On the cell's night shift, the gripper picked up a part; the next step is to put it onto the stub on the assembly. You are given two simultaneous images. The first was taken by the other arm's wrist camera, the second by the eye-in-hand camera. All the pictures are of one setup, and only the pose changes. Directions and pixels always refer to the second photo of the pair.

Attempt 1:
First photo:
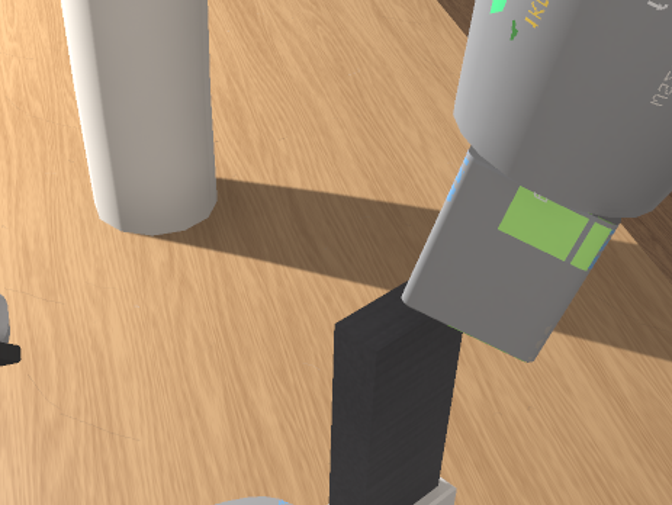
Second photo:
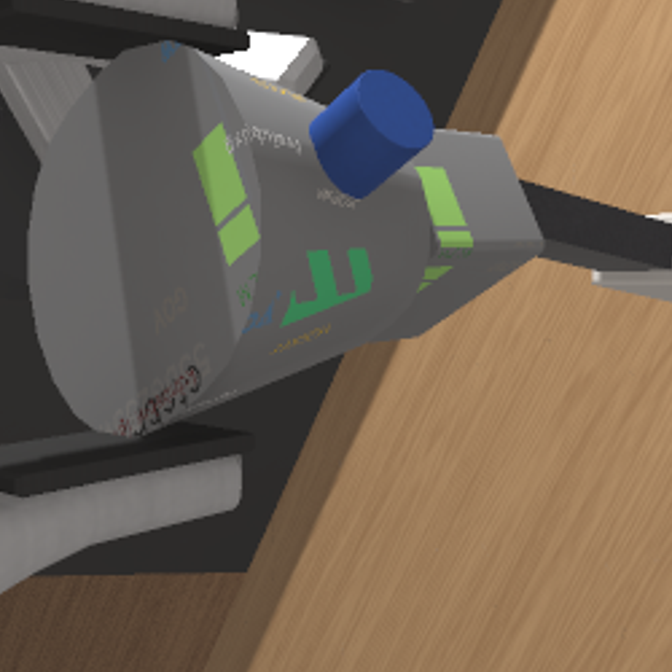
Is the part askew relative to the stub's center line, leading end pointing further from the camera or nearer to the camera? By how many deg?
further, 14°
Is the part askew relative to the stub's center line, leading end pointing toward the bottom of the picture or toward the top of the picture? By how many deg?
up, 9°
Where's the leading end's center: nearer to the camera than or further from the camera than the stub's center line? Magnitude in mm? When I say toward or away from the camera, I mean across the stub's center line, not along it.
nearer, 9.9 mm
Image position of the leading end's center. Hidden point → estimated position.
[455, 239]
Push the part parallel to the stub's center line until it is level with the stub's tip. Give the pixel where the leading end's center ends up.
[480, 245]

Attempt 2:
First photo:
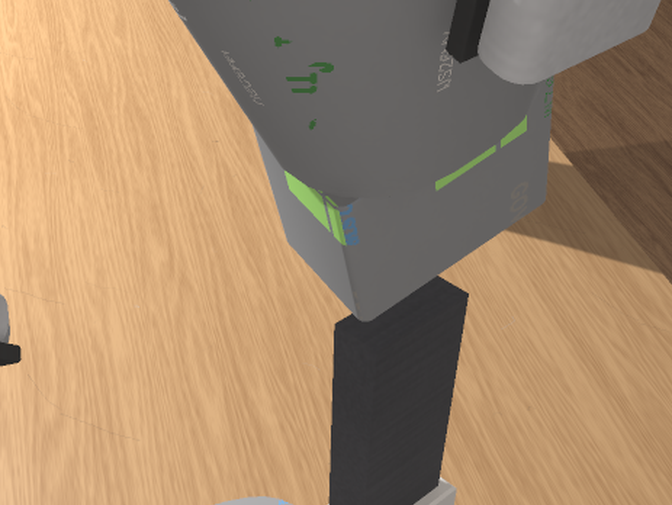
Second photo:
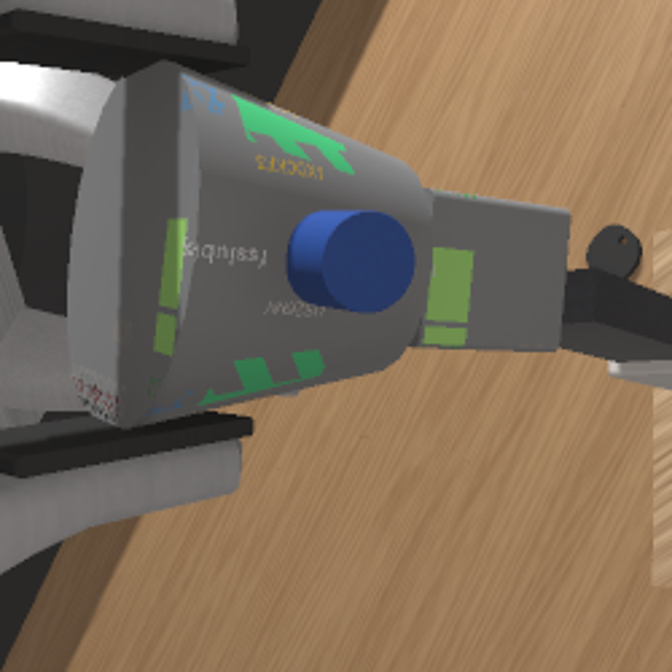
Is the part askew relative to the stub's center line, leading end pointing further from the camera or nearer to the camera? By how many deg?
nearer, 17°
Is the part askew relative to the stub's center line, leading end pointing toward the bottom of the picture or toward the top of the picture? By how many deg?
up, 11°
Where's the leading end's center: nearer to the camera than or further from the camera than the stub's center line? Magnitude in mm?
nearer, 1.4 mm
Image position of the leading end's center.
[501, 275]
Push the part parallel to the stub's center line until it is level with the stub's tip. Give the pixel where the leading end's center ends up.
[550, 291]

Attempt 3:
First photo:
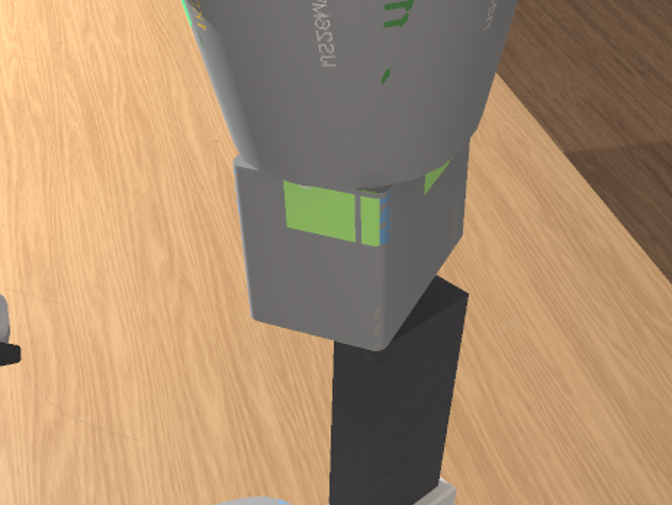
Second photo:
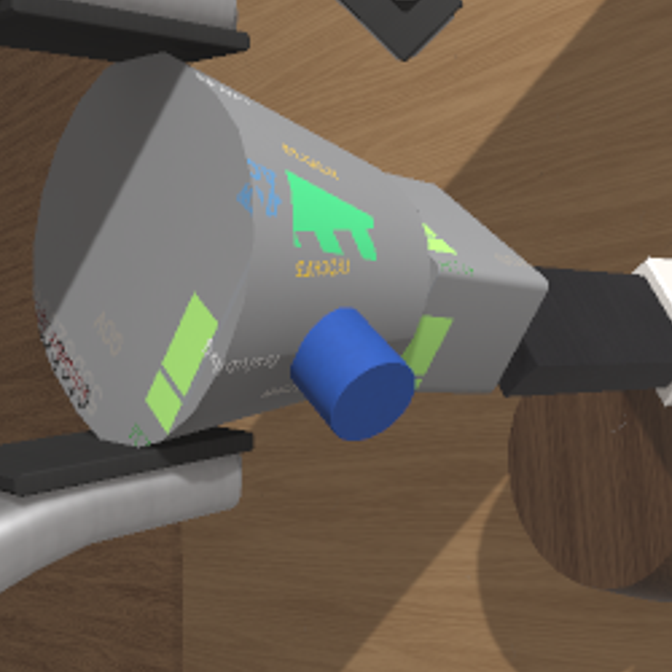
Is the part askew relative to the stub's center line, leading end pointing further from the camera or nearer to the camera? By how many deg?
further, 2°
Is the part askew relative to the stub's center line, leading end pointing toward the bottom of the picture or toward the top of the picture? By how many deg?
down, 3°
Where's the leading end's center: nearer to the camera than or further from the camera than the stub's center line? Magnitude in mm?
further, 0.8 mm
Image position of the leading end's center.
[460, 284]
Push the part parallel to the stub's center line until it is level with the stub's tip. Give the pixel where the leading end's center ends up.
[492, 286]

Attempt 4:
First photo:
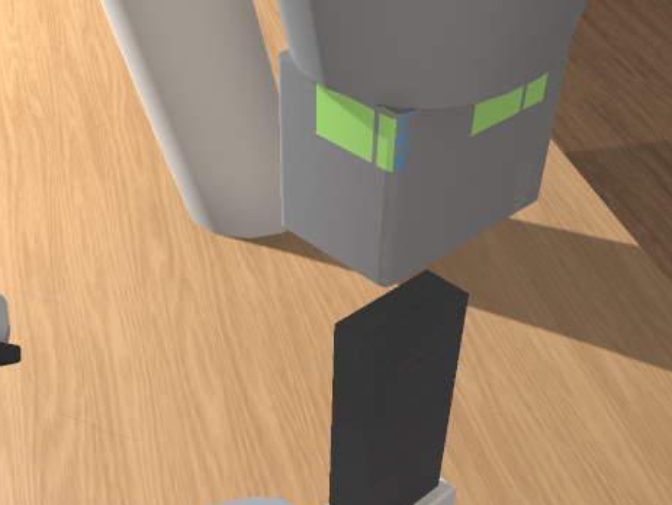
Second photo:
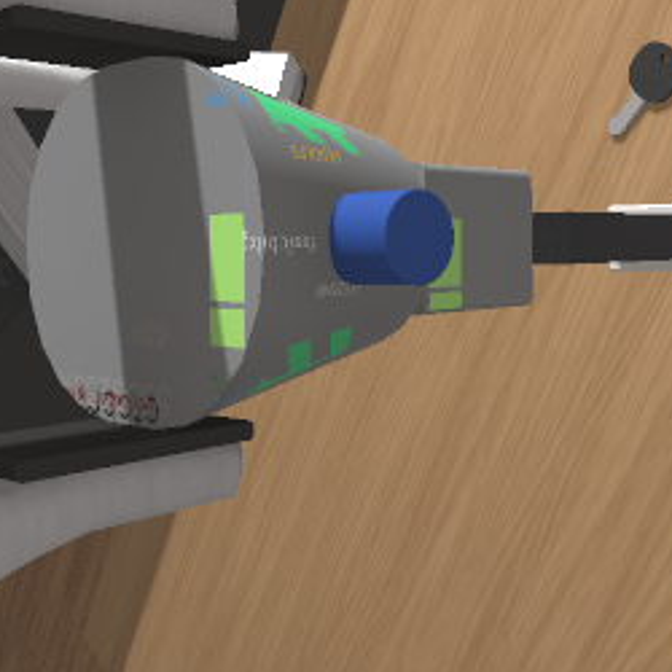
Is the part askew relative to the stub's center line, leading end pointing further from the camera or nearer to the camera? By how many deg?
0°
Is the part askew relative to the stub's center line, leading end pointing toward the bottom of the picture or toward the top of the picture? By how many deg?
0°
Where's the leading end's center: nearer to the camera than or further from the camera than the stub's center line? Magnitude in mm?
0.0 mm
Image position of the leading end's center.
[455, 239]
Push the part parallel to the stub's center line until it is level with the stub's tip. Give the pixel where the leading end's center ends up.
[521, 239]
